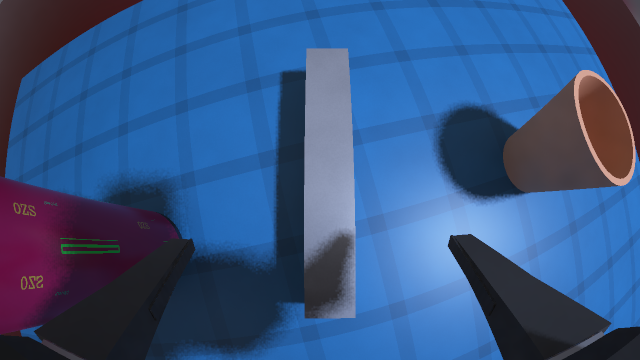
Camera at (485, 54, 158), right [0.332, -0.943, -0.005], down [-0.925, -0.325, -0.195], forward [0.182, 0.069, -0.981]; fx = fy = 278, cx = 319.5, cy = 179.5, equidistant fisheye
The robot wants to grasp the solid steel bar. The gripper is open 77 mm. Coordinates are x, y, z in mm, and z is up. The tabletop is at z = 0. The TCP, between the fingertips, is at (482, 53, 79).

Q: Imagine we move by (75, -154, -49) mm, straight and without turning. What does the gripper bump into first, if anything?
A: Nothing

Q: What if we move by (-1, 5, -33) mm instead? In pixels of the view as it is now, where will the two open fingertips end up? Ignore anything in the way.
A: (216, 239) and (402, 238)

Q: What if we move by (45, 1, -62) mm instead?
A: (275, 159) and (417, 158)

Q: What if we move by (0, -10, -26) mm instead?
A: (245, 251) and (442, 245)

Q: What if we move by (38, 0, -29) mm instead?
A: (258, 154) and (440, 153)
